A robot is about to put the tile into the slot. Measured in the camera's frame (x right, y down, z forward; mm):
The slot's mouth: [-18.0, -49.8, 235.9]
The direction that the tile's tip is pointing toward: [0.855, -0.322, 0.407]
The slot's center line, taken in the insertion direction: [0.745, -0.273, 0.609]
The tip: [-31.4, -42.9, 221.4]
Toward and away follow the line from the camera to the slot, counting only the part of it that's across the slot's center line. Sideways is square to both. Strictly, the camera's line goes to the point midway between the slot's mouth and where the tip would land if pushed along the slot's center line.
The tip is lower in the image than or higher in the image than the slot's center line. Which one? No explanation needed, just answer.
Lower
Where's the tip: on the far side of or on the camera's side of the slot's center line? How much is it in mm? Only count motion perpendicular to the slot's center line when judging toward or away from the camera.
2.8 mm to the camera's side
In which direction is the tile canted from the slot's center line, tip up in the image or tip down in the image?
Up
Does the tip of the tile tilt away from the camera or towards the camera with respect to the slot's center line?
Towards
